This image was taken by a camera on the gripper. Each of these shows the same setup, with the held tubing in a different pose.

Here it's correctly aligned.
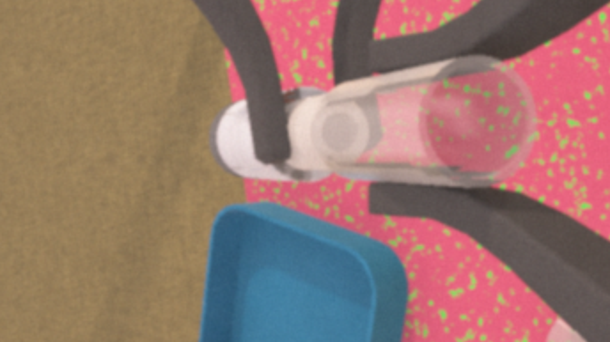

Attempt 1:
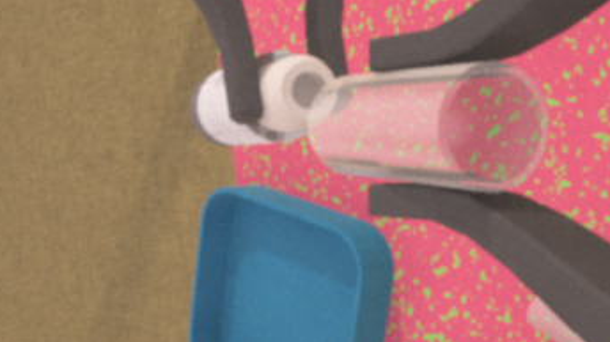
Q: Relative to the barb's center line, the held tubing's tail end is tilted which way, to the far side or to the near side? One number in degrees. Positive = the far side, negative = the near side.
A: +4
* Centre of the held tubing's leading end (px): [352, 124]

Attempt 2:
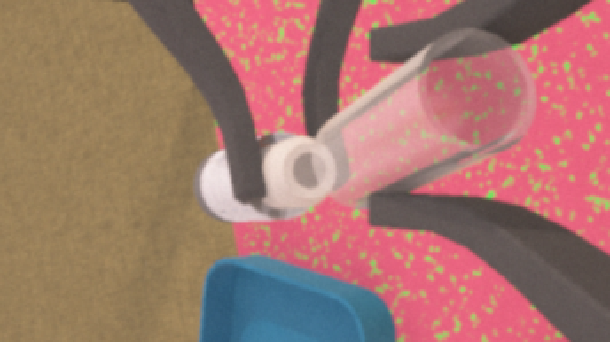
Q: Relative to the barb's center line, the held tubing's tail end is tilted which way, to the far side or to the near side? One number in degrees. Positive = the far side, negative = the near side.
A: +2
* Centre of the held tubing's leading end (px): [358, 160]
